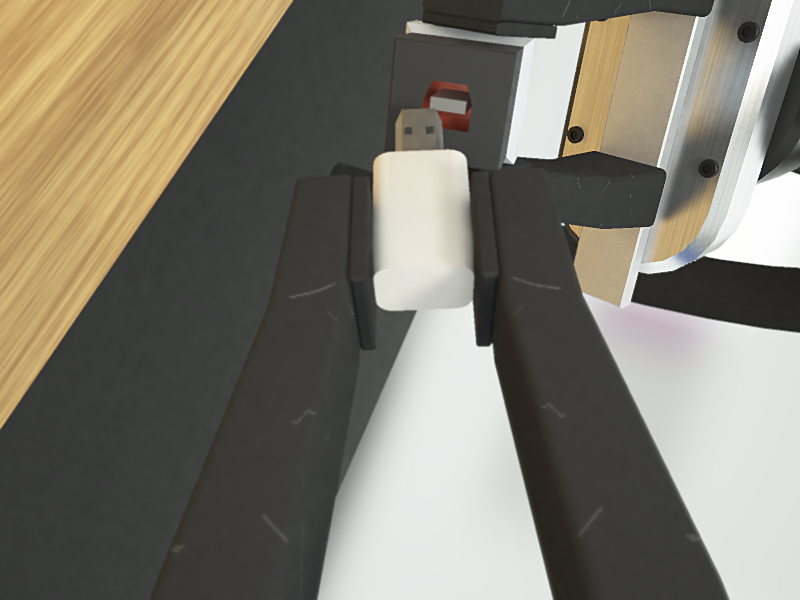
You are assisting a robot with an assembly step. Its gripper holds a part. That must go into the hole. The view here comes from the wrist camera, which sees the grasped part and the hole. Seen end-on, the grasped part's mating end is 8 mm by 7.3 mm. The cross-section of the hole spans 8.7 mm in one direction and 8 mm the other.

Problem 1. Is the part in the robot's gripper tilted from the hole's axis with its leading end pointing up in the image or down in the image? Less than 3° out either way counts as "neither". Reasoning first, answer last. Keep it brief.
Leading end at [418, 124]
30 mm back along its center line: [423, 258]
If it were straight, that would be at [370, 162]
The difference has a component of 102.6 px down in the image
At about 6.73 px/mm, that's 102.6 / 6.73 = 15.2 mm
Its tail end leans asin(15.2 / 30) = 30° that way, so its leading end points up in the image
So: up

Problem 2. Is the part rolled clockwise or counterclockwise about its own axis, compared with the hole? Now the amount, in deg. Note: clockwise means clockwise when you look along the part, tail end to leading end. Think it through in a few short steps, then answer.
Across its leading end, its midline runs from [395, 125] to [441, 123]
Matched to the hole, that would run from [395, 124] to [441, 125]
So it's rolled about 5° counterclockwise
So: counterclockwise, 5°

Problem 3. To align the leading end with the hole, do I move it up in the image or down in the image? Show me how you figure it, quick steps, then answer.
Leading end at [418, 124], hole at [447, 106]
Gap along the axis ≈ 3.6 mm
Pushed straight in, it lands at [423, 121]
Its miss has a component of 16.0 px down in the image
Scale that way ≈ 5.77 px/mm
Offset = 16.0 / 5.77 = 2.8 mm
So: up

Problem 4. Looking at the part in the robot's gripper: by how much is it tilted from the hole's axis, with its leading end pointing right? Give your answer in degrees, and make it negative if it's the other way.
-13

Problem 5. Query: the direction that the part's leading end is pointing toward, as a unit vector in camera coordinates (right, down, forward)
[-0.01, -0.81, 0.59]
